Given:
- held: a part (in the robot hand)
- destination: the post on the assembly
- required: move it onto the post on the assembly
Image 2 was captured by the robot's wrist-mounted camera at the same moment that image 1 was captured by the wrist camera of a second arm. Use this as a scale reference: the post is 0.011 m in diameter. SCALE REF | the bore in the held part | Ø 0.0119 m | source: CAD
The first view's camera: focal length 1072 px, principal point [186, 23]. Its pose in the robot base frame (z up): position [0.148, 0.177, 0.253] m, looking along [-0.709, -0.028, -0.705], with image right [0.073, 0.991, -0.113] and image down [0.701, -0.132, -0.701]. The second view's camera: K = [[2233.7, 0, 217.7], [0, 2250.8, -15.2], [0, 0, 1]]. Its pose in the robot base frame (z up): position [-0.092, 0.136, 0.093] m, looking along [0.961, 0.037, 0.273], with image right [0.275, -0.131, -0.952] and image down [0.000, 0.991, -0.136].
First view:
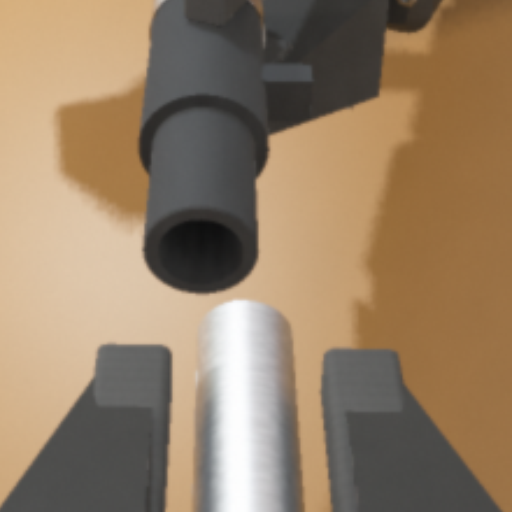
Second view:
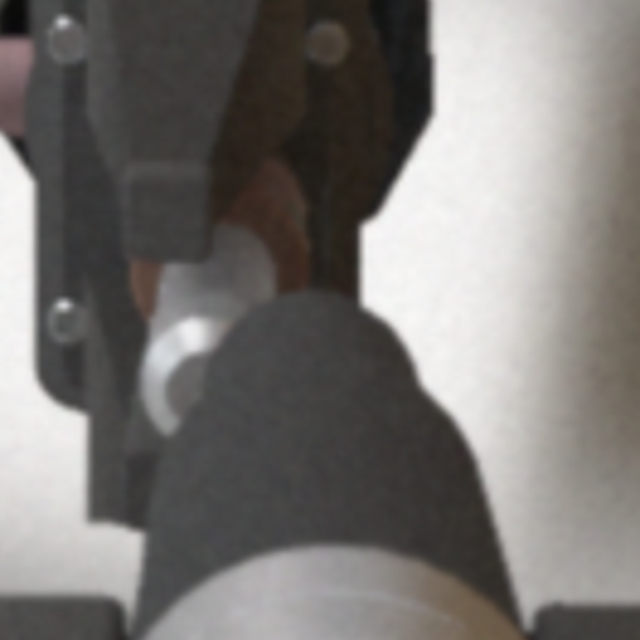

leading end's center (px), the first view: [200, 252]
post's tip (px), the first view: [244, 322]
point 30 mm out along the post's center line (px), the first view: [241, 165]
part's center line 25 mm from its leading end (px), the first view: [203, 144]
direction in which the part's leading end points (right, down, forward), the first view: [-0.03, 0.50, -0.86]
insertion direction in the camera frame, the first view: [-0.03, 0.50, -0.86]
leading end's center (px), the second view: [312, 400]
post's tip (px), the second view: [207, 391]
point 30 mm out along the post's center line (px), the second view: [195, 518]
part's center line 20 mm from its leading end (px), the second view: [317, 493]
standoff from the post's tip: 20.9 mm
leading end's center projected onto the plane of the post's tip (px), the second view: [307, 325]
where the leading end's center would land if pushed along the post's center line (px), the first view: [196, 370]
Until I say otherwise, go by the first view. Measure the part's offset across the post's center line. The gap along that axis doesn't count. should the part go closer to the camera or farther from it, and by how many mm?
closer to the camera, 8.1 mm
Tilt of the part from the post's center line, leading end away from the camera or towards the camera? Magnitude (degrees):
0°
